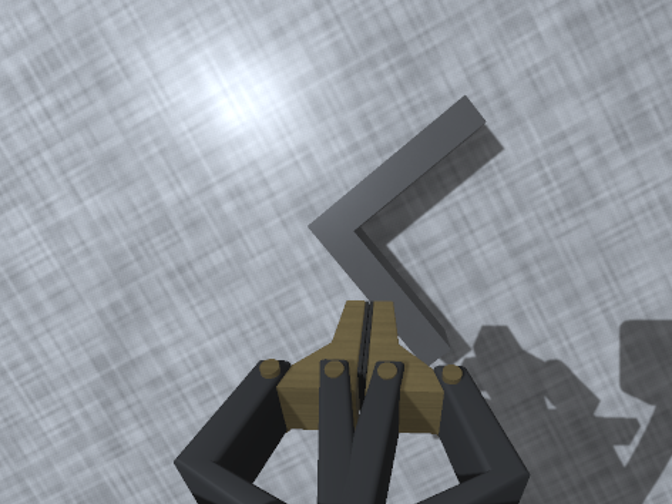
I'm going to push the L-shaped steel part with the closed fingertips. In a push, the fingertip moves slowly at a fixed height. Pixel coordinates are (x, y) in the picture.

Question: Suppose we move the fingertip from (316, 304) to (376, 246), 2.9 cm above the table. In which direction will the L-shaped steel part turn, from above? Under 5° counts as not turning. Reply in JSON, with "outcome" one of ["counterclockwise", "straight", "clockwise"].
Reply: {"outcome": "straight"}
